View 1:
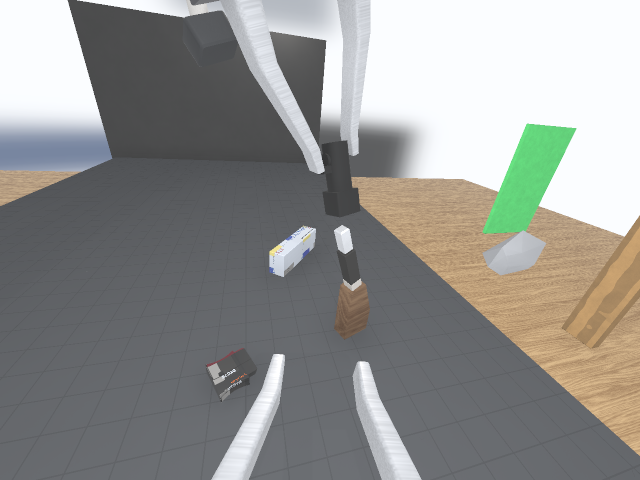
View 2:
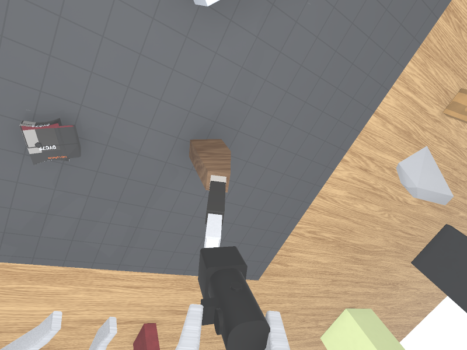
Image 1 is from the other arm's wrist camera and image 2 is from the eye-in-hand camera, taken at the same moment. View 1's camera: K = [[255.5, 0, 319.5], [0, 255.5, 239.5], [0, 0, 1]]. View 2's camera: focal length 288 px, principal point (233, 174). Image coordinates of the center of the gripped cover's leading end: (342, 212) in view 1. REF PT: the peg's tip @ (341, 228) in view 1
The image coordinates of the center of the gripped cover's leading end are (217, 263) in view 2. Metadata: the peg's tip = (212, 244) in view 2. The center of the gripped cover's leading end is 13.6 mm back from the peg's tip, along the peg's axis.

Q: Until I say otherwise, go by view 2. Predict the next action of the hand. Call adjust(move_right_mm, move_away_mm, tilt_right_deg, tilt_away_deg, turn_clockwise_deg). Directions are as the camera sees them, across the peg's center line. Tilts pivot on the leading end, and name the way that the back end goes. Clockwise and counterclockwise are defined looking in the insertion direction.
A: adjust(-3.6, -0.8, -15, 14, 0)
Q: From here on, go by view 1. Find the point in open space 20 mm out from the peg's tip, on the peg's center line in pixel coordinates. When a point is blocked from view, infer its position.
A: (337, 207)
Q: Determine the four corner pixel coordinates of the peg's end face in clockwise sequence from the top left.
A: (335, 229), (341, 225), (347, 228), (340, 232)
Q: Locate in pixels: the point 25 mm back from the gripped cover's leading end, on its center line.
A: (338, 179)
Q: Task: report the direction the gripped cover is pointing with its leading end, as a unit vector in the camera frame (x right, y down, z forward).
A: [0.15, 0.94, 0.31]
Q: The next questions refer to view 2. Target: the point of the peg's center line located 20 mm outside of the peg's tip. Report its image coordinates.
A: (209, 271)
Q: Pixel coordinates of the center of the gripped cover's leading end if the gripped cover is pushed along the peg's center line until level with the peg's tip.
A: (218, 245)
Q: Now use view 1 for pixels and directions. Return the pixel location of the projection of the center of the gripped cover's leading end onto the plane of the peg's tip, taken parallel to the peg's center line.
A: (345, 226)
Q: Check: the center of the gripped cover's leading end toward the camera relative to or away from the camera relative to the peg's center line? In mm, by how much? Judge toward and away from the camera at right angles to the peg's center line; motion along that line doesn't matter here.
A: Away, 1 mm
